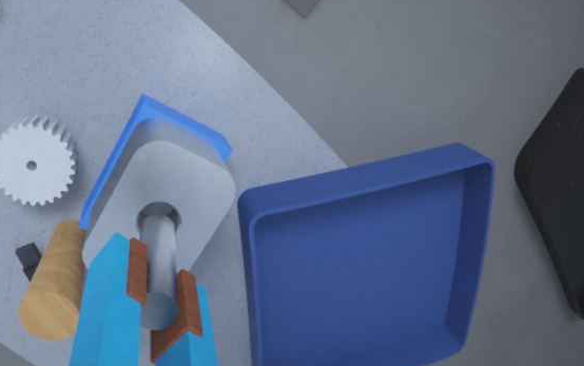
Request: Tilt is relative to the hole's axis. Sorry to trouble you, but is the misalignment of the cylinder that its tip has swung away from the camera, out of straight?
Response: Yes
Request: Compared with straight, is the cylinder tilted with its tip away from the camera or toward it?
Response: It's tilted with its tip away from the camera.
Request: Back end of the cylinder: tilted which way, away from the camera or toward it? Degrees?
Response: Toward the camera, 2°
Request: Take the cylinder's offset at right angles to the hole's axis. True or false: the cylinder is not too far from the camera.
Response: False
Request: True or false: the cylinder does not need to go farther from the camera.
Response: True
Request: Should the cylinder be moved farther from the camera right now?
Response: No
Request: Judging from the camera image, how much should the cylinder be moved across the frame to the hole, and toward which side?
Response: 0.8 mm toward the right
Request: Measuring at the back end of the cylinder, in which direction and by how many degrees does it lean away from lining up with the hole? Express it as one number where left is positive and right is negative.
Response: +3°
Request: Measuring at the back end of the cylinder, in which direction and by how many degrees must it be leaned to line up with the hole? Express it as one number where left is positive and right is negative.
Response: -3°
